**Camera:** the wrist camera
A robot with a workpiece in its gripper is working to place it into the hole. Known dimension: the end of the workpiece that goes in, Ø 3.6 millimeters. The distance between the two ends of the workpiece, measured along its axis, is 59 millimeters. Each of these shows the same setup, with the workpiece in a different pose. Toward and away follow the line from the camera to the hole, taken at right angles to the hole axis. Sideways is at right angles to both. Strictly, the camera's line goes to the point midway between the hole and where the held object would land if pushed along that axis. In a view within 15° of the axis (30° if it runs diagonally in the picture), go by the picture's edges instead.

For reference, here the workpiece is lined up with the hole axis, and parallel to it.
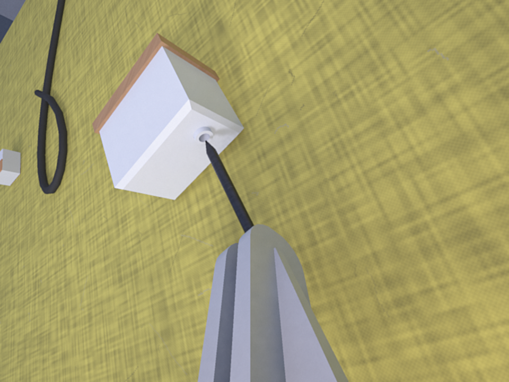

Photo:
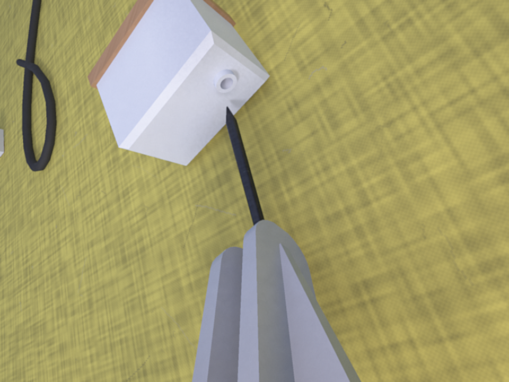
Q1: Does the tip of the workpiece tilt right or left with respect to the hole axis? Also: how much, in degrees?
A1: 15° right
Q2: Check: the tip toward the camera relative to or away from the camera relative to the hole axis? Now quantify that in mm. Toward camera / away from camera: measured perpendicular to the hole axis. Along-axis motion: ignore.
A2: 7.6 mm away
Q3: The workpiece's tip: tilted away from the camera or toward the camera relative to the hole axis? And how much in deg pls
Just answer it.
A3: 12° toward
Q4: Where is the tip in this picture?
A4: [227, 106]
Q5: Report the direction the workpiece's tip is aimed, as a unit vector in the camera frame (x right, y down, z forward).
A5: [-0.26, -0.94, 0.24]

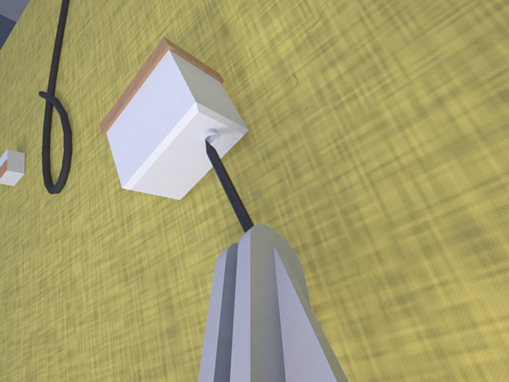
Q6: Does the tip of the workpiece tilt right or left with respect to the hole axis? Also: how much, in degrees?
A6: 0°
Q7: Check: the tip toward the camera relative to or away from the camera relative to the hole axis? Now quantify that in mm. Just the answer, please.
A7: 2.8 mm toward
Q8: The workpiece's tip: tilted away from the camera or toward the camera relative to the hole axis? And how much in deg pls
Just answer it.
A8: 0°
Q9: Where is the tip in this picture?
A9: [205, 140]
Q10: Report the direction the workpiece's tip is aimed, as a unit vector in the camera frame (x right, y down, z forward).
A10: [-0.41, -0.77, 0.49]

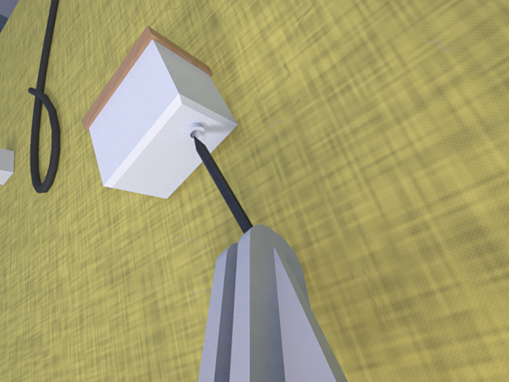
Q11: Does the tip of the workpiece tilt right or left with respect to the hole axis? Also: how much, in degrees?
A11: 4° left
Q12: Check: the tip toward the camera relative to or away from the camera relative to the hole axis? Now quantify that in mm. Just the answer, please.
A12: 0.8 mm toward
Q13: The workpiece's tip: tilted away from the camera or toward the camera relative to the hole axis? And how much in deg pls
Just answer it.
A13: 7° toward
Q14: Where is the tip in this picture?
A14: [194, 136]
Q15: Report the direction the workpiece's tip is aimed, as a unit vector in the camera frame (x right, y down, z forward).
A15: [-0.49, -0.78, 0.38]

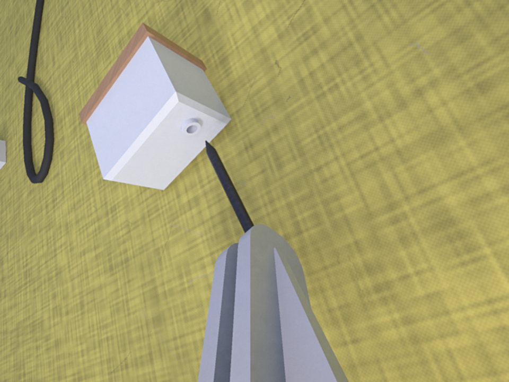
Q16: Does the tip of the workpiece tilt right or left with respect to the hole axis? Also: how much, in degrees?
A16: 1° right
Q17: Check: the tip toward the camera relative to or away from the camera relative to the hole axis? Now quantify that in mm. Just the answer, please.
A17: 0.9 mm away
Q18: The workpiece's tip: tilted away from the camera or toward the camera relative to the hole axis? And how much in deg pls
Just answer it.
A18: 3° away
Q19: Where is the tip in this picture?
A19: [205, 140]
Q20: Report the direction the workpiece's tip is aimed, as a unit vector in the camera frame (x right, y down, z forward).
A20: [-0.41, -0.77, 0.49]

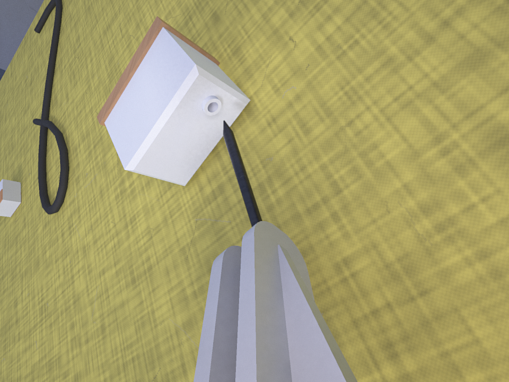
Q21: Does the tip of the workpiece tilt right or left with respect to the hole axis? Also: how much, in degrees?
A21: 17° right
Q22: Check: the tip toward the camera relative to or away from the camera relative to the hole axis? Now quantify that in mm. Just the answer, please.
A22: 0.1 mm away
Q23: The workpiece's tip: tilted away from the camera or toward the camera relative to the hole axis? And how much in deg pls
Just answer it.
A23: 9° toward
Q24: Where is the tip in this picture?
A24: [224, 120]
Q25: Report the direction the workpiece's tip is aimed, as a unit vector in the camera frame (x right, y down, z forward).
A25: [-0.29, -0.87, 0.39]

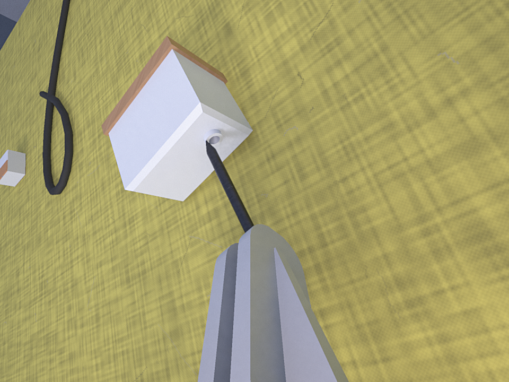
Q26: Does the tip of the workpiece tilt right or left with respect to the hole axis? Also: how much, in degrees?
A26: 0°
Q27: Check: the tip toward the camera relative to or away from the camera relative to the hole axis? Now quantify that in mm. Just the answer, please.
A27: 1.8 mm toward
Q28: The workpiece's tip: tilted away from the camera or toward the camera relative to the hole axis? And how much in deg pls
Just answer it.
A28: 0°
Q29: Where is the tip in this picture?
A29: [206, 140]
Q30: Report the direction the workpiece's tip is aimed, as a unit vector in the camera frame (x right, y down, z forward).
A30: [-0.41, -0.77, 0.49]

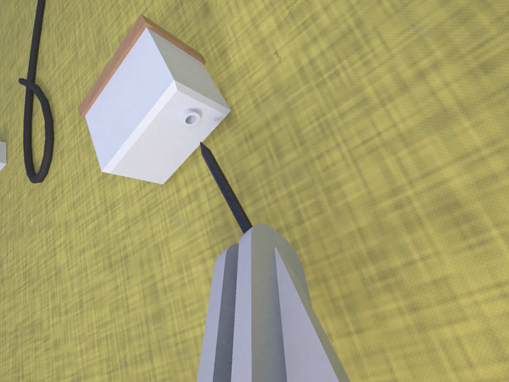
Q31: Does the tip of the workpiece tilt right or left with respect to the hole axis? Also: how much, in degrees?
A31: 1° left
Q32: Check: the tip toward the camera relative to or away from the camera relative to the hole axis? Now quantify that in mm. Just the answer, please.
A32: 3.0 mm away
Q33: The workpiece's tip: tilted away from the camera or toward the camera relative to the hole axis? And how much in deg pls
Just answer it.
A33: 1° away
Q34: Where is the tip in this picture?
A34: [200, 142]
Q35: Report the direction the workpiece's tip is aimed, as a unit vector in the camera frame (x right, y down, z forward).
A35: [-0.45, -0.76, 0.47]
